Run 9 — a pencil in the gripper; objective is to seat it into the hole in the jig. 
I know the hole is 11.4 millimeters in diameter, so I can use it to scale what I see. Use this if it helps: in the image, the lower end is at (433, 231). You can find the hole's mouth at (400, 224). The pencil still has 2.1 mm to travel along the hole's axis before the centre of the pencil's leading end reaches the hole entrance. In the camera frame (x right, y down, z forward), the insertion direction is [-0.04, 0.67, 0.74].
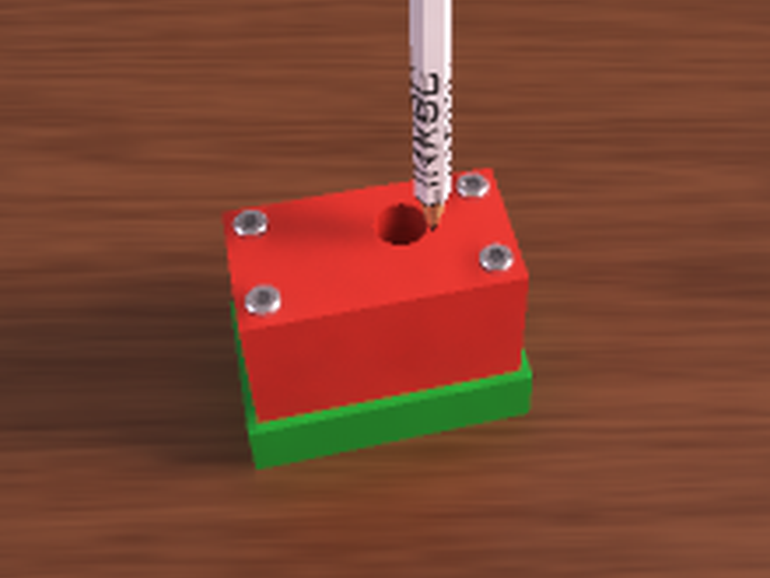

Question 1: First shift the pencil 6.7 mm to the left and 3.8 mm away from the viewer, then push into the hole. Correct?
Not yet. Swing the pencil's back end 3 deg toward the viewer, pivoting on its lower end. Then make that move, and slide it straight in.
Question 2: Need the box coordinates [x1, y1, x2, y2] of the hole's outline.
[373, 204, 428, 245]
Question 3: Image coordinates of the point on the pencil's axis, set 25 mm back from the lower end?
(431, 141)
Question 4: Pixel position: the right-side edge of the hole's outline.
(428, 223)
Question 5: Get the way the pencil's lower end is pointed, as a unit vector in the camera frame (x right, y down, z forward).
[-0.03, 0.71, 0.71]
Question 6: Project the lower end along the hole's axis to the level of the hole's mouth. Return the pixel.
(433, 237)
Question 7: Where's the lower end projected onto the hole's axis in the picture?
(400, 217)
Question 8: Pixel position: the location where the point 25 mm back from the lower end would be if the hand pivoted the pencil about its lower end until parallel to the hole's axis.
(433, 146)
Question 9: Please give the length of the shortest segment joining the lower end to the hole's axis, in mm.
7.7
